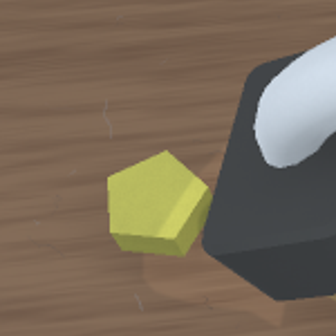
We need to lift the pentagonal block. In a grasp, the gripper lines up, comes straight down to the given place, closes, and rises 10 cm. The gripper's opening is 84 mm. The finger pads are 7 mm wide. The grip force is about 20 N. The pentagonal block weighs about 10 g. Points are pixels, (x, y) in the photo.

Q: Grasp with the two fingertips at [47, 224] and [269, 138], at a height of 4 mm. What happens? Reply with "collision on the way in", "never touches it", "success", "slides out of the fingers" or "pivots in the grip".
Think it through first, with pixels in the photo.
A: Way in: clear.
The fingers overlap it by 10 mm from their tips.
Width at the pads: 26 mm
Once gripped, the pads press on it about 20° from head-on.
Weight: about 10 g
Center of mass: [158, 206], 12 mm horizontally from the middle of where it's gripped
The pads can hold that.
Answer: success
